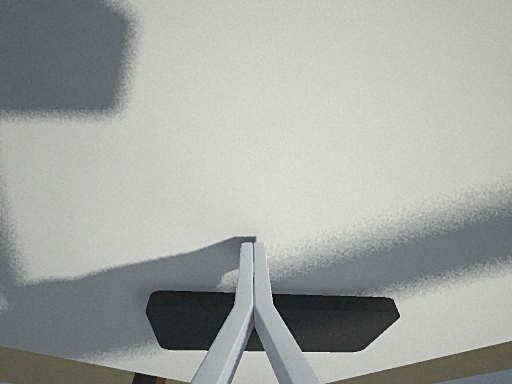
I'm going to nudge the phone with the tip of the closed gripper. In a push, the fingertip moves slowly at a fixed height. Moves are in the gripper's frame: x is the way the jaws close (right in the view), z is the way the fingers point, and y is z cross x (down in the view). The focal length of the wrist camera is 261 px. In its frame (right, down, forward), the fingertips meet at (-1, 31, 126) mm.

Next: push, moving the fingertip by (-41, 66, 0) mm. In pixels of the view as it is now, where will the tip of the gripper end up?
(190, 315)

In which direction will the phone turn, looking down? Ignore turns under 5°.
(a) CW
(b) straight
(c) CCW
c
